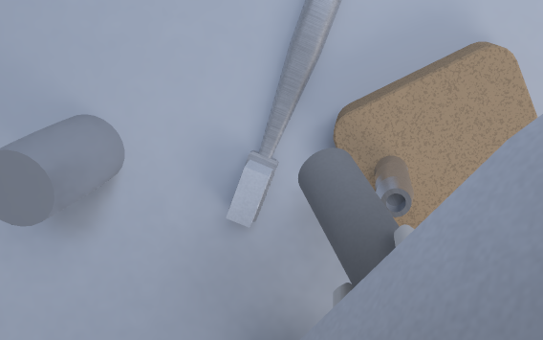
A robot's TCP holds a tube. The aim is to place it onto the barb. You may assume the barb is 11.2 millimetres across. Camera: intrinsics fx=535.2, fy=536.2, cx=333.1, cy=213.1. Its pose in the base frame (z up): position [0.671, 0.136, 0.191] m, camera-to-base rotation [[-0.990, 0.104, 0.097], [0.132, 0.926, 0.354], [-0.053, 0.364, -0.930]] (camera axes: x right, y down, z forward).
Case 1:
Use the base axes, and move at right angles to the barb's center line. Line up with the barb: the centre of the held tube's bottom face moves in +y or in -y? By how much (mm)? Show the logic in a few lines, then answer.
Move right ≈ 19.3 mm, along [-0.99, 0.12, 0.00]
Move away from the camera ≈ 10.5 mm, along [0.12, 0.99, 0.00]
y: 19.3 × 0.12 + 10.5 × 0.99 = 12.7 mm
=> 12.7 mm +y

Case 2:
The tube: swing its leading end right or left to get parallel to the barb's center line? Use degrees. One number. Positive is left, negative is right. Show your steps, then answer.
Leading end at (325, 172)
30 mm back along its center line: (372, 248)
If it were straight, that would be at (316, 212)
The difference has a component of 54.9 px right
At about 4.49 px/mm, that's 54.9 / 4.49 = 12.2 mm
Its rear end leans asin(12.2 / 30) = 24° that way, so its leading end points left
=> -24

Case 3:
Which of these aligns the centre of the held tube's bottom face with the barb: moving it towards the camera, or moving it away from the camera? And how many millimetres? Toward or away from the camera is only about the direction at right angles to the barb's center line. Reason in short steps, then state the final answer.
Leading end at (325, 172), barb at (395, 202)
Gap along the axis ≈ 5.3 mm
Pushed straight on, it lands at (327, 166)
Its miss has a component of 35.6 px towards the camera
Scale that way ≈ 3.41 px/mm
Offset = 35.6 / 3.41 = 10.4 mm
=> 10.4 mm away

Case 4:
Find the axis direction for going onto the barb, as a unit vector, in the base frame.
[0.00, 0.00, -1.00]

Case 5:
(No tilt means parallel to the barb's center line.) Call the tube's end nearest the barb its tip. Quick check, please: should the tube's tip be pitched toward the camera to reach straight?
No
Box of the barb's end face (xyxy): [380, 188, 411, 217]
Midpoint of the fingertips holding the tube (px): (382, 265)
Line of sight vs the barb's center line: 20°
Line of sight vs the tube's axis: 43°
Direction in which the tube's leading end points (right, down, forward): [-0.36, -0.64, 0.68]
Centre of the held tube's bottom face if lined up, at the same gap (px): (397, 209)
